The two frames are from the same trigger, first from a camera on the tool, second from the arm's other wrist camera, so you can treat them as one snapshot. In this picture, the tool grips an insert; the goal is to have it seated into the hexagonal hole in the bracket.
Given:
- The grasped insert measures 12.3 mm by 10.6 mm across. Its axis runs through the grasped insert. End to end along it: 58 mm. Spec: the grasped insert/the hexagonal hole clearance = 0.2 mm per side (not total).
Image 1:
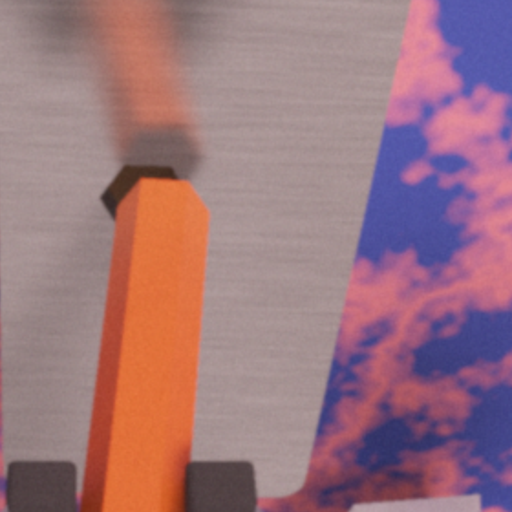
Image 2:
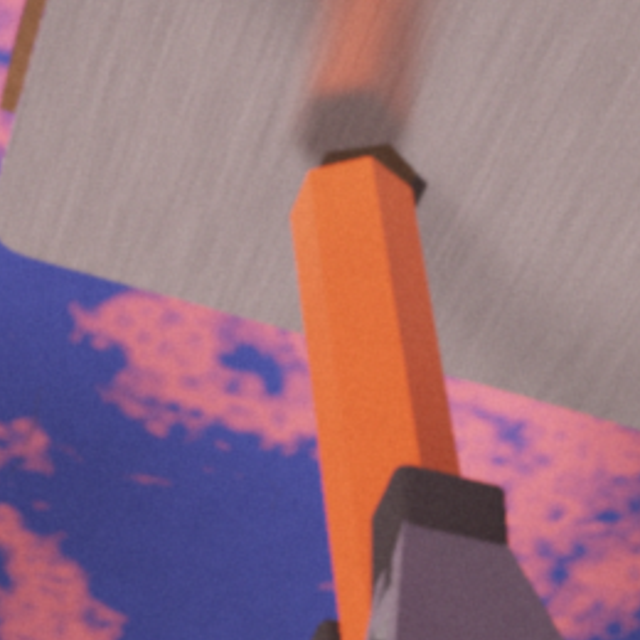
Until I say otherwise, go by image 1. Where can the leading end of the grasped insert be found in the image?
(163, 209)
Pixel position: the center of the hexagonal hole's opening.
(145, 199)
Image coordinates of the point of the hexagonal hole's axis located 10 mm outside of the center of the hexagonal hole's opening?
(146, 244)
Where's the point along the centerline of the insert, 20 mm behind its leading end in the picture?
(151, 324)
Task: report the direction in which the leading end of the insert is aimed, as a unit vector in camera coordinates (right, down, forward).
[0.10, -0.83, 0.55]
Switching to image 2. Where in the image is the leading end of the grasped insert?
(350, 202)
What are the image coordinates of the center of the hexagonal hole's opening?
(366, 192)
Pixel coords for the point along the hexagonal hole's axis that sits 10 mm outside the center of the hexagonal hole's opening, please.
(366, 254)
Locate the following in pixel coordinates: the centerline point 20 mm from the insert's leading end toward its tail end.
(373, 355)
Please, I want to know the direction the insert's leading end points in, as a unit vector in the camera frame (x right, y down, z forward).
[-0.11, -0.82, 0.56]
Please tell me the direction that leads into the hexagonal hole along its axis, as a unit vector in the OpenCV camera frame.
[0.00, -0.74, 0.67]
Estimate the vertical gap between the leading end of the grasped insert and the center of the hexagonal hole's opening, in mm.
5.5
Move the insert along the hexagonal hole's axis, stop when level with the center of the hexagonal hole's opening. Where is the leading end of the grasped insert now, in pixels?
(350, 168)
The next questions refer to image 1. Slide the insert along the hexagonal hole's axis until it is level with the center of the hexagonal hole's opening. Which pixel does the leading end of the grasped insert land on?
(162, 184)
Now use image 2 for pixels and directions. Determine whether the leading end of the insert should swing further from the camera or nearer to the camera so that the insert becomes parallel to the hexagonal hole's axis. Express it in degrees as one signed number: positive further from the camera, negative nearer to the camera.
8
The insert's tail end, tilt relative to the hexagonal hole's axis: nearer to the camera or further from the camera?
further
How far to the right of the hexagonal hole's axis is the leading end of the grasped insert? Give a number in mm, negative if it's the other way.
-1.6
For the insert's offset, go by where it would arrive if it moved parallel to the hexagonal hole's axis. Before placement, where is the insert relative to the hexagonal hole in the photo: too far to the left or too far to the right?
It's too far to the left.
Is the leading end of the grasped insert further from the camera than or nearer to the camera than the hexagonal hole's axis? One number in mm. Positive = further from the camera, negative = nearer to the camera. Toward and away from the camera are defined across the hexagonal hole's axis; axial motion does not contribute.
-2.9
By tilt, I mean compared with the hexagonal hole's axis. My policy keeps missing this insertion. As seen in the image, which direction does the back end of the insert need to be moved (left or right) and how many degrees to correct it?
Left, 6 degrees
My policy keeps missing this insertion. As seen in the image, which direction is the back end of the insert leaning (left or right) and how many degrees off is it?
Right, 6 degrees
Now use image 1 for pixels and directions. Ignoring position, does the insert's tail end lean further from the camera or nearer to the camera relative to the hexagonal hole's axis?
further
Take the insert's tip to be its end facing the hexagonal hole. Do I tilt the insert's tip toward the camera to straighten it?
No.
